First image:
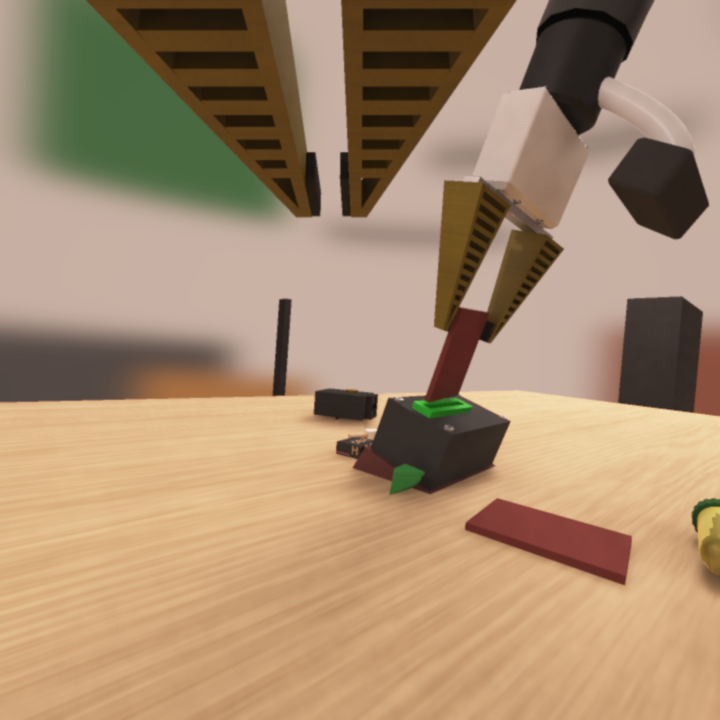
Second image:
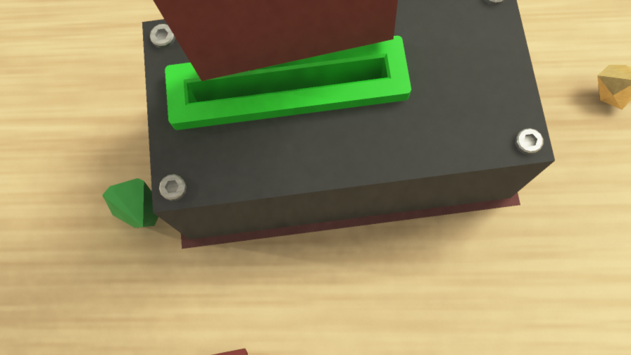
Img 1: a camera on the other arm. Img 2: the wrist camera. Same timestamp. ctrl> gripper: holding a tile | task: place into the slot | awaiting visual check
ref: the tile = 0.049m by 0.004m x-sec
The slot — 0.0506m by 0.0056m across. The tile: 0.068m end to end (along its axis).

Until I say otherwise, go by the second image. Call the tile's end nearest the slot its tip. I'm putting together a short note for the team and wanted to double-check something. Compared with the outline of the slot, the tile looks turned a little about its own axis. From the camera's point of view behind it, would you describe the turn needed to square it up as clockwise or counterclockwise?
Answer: Clockwise
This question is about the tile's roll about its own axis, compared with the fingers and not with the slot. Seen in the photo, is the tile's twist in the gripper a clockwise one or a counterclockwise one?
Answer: It's a counterclockwise twist.
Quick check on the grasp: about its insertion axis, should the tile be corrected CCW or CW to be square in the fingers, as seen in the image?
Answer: CW
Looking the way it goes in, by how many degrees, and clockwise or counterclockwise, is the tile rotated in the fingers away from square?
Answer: It's rotated 11° counterclockwise away from square.
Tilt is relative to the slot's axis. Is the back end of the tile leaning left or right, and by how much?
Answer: Left, 2°
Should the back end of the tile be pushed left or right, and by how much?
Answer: Right, 2°
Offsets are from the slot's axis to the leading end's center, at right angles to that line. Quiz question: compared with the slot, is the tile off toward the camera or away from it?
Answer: Away from it
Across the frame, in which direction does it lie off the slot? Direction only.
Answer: right
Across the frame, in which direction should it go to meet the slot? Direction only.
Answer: left
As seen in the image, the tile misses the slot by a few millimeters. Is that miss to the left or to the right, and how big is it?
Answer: To the right, 3.2 mm
